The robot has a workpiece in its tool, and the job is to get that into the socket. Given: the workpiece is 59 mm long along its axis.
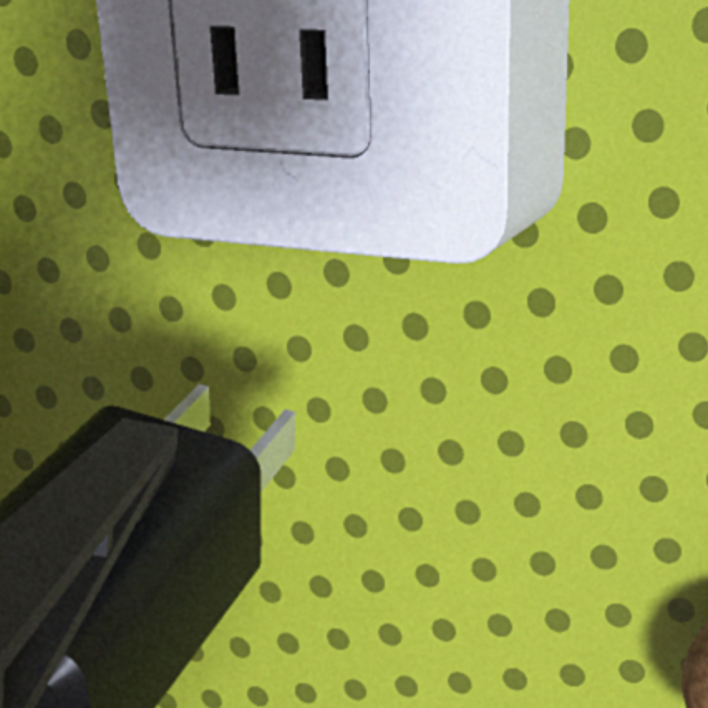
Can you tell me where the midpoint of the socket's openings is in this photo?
[268, 62]

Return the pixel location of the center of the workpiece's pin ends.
[248, 415]

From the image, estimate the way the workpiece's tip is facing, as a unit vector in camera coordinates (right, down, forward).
[0.30, -0.58, 0.76]

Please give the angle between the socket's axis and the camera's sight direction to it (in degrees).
28°

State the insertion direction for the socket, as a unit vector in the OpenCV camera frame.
[0.31, -0.41, 0.86]

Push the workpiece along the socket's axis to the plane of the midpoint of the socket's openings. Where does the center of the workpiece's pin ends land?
[286, 389]

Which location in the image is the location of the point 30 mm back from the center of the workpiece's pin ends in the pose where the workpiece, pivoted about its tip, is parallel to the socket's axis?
[121, 501]

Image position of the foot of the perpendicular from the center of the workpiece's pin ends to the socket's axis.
[224, 71]

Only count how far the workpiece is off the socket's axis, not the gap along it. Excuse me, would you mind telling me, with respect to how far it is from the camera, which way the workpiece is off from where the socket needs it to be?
Too far from the camera

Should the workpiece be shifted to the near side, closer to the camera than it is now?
Yes

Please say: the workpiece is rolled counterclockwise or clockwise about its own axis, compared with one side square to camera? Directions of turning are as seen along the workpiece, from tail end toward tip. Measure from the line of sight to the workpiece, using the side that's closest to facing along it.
Counterclockwise

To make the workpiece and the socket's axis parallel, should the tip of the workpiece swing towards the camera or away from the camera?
Away

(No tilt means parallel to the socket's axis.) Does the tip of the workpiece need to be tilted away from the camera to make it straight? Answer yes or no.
yes

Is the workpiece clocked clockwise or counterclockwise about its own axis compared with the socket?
Clockwise

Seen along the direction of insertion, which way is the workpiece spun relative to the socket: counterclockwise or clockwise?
It's spun clockwise.

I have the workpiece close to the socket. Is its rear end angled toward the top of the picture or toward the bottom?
Bottom
